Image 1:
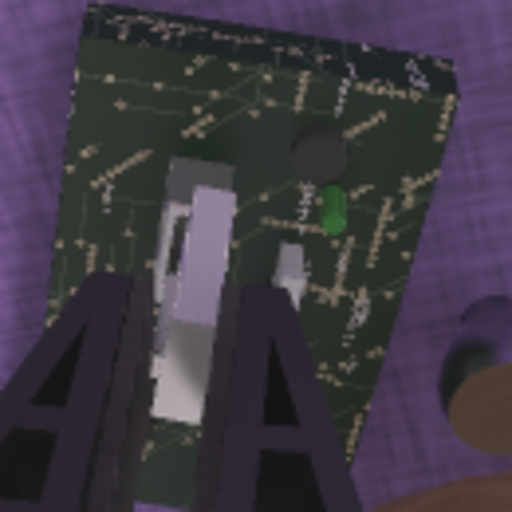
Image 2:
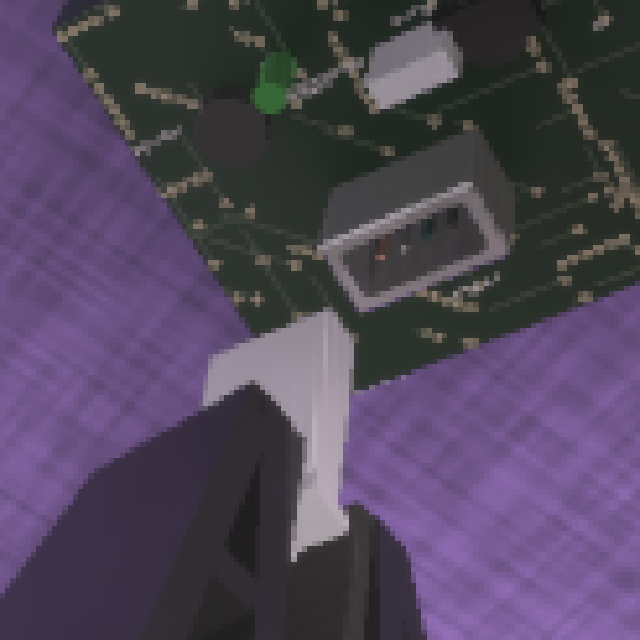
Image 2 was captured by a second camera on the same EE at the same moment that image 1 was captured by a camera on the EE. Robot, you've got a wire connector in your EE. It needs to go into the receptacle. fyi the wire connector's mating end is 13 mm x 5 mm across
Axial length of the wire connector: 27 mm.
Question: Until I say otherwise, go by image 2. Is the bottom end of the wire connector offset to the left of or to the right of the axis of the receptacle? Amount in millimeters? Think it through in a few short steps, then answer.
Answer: Tip at (282, 351), receptacle at (414, 251)
Gap along the axis ≈ 10.7 mm
Pushed straight in, it lands at (297, 291)
Its miss has a component of 106.0 px left
Scale that way ≈ 10.39 px/mm
Offset = 106.0 / 10.39 = 10.2 mm
Final answer: Left, 10.2 mm
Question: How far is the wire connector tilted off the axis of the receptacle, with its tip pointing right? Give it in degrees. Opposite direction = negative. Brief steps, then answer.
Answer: Tip at (282, 351)
10 mm back along its center line: (272, 415)
If it were straight, that would be at (267, 412)
The difference has a component of 5.8 px right
At about 11.24 px/mm, that's 5.8 / 11.24 = 0.5 mm
Its tail end leans asin(0.5 / 10) = 3° that way, so its tip points left
Final answer: -3
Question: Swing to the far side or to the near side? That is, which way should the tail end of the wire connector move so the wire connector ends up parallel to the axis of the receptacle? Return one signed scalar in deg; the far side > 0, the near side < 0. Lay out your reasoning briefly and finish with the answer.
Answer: If it were straight, the wire connector would be seen about 34° from end-on
It's seen about 35° from end-on
Its tail end leans 35 - 34 = 1° to the far side, so its tip points to the near side
Final answer: -1
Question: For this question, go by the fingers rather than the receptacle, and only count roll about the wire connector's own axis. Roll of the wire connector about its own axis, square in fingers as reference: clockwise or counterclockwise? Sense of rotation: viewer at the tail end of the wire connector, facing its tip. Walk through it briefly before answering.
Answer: Across its tip, its midline runs from (222, 375) to (344, 326)
Square in the fingers, that would run from (227, 382) to (338, 319)
So it's rolled about 8° clockwise
Final answer: Clockwise
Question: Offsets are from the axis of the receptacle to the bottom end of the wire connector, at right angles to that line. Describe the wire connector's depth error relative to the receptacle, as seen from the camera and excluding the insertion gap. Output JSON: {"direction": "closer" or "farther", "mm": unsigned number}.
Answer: {"direction": "farther", "mm": 7.1}
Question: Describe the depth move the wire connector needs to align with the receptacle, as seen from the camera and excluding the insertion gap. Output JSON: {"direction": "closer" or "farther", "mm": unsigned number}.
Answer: {"direction": "closer", "mm": 7.1}
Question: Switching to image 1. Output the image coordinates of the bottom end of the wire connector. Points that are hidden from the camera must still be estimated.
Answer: (207, 230)
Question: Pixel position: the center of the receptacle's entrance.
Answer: (189, 259)
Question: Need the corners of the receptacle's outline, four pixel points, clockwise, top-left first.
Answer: (176, 214), (218, 220), (202, 302), (161, 296)
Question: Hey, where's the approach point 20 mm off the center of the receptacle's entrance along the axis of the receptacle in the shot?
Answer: (182, 353)
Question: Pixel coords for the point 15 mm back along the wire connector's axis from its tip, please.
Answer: (195, 305)
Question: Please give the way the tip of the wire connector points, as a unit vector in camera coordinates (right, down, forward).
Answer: [0.09, -0.63, 0.77]
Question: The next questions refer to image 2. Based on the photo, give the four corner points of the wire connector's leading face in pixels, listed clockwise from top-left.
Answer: (209, 355), (331, 305), (356, 346), (235, 394)
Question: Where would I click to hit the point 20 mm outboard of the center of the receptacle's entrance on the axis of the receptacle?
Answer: (395, 366)
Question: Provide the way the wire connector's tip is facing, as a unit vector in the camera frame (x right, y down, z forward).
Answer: [0.09, -0.63, 0.77]
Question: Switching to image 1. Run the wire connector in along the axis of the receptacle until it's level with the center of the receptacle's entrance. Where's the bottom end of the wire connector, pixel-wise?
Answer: (210, 183)
